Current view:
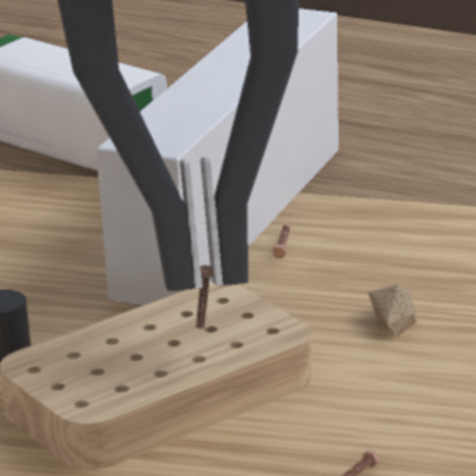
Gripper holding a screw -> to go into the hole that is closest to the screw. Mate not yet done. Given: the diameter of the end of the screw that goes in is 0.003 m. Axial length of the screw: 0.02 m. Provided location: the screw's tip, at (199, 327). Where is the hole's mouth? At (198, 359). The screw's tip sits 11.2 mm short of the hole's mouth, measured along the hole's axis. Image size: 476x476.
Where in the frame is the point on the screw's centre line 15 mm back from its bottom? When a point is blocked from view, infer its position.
(204, 283)
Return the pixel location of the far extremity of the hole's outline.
(198, 355)
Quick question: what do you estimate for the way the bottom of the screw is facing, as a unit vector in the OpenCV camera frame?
[-0.12, 0.84, 0.52]
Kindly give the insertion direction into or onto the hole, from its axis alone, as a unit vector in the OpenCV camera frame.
[0.02, 0.84, 0.54]
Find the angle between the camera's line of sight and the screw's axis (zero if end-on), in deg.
63 degrees
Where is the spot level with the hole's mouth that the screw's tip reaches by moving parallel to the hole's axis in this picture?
(201, 359)
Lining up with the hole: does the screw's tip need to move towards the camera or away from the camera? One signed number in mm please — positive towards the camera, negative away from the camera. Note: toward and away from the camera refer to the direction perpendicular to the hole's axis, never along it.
0.1
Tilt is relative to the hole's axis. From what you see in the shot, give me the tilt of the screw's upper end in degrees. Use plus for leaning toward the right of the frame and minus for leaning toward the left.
8°
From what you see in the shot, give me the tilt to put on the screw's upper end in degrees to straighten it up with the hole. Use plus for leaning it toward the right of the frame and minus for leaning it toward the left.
-8°
